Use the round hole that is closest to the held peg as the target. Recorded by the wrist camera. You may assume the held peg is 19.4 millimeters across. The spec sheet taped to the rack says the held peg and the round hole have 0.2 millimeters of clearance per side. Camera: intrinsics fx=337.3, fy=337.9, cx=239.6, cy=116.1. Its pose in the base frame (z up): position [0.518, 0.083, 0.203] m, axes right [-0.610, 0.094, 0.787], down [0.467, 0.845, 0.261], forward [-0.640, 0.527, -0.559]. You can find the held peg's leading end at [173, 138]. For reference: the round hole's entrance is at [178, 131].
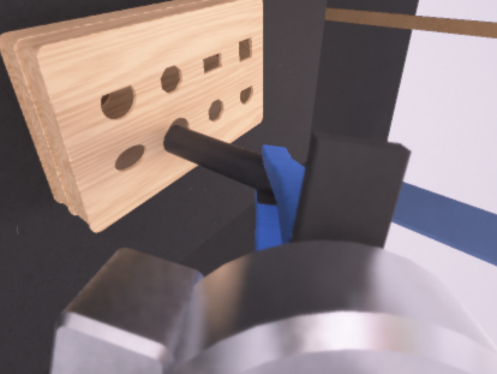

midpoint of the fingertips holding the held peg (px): [270, 172]
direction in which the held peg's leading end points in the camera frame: [-0.83, -0.25, 0.50]
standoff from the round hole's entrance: 0.09 cm
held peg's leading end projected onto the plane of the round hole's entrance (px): [172, 138]
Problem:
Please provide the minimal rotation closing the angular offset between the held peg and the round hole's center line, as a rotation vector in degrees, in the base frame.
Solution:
[2, 4, 0]
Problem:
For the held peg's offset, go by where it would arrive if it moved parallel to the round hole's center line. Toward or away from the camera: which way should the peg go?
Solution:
Away from the camera
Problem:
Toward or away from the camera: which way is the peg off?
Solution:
Toward the camera
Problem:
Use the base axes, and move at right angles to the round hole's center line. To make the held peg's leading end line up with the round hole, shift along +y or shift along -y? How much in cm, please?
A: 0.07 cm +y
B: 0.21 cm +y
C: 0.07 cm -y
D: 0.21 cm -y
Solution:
D
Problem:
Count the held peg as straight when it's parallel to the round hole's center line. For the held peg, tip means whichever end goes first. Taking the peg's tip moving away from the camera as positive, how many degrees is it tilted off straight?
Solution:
-4°
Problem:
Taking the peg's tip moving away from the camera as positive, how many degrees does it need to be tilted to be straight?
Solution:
4°
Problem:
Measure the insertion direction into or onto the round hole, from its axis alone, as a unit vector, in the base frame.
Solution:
[0.00, 0.00, -1.00]
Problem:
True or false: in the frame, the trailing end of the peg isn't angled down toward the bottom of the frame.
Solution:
True
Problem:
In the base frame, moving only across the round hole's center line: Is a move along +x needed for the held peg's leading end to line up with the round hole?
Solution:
no
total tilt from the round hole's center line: 5 degrees
